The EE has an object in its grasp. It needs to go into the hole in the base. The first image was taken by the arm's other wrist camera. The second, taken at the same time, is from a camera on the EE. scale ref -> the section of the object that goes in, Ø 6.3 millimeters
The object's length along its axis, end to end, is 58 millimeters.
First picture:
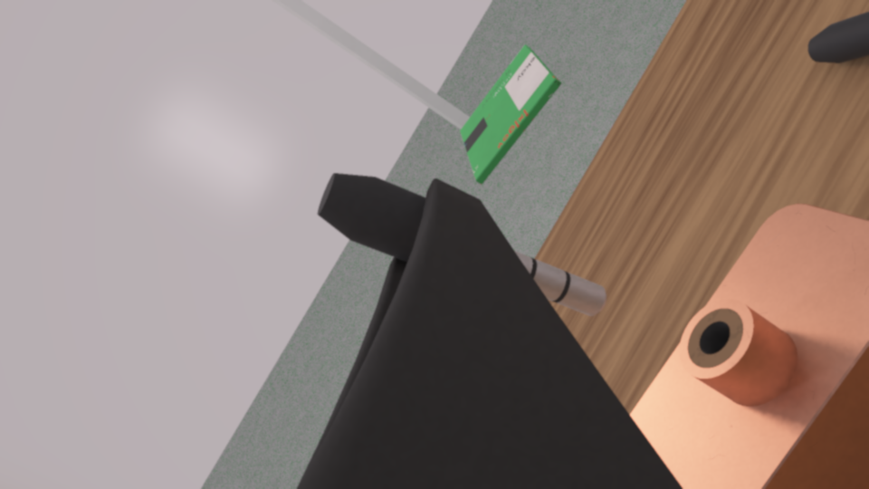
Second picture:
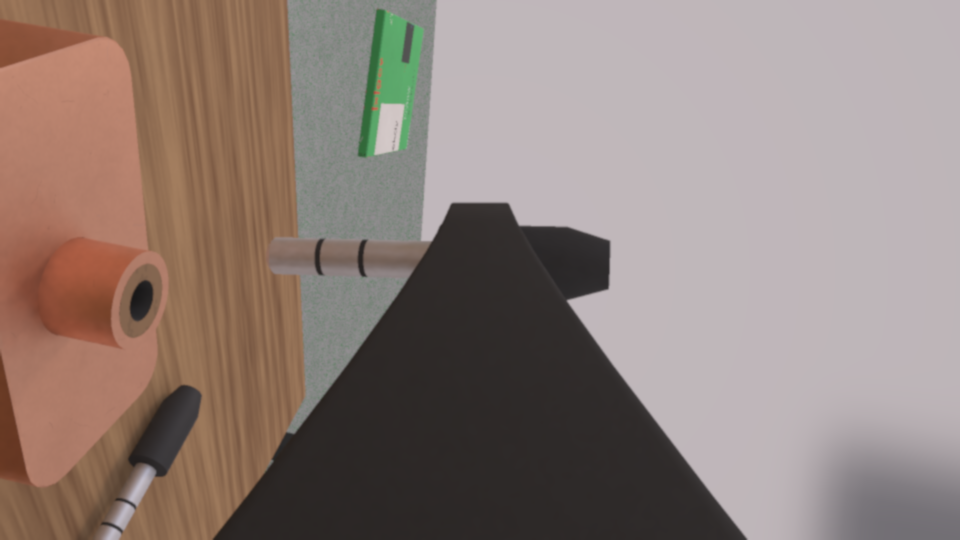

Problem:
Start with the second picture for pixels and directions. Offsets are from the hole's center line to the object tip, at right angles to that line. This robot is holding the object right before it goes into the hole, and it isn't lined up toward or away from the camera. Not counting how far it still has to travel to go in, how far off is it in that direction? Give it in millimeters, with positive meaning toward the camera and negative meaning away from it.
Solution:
-6 mm
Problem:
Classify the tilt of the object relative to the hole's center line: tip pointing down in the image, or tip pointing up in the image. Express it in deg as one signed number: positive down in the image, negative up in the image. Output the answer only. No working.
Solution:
9
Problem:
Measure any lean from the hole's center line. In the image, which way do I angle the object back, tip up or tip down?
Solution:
Tip up
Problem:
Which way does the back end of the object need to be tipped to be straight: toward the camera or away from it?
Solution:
The back end needs to be tipped away from the camera.
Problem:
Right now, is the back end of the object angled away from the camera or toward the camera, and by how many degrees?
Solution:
Toward the camera, 4 degrees
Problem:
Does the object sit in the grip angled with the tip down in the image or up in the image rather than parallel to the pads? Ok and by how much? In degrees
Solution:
1° down
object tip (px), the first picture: x=599, y=302
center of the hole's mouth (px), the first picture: x=714, y=337
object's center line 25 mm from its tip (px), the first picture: x=489, y=258
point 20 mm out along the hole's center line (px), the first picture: x=639, y=288
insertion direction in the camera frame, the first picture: [0.81, 0.49, 0.32]
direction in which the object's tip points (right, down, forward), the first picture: [0.89, 0.35, 0.28]
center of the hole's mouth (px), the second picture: x=141, y=300
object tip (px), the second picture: x=271, y=255
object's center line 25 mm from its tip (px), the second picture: x=412, y=259
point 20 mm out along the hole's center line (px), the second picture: x=256, y=324
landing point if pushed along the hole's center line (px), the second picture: x=175, y=236
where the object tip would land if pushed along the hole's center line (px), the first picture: x=662, y=342
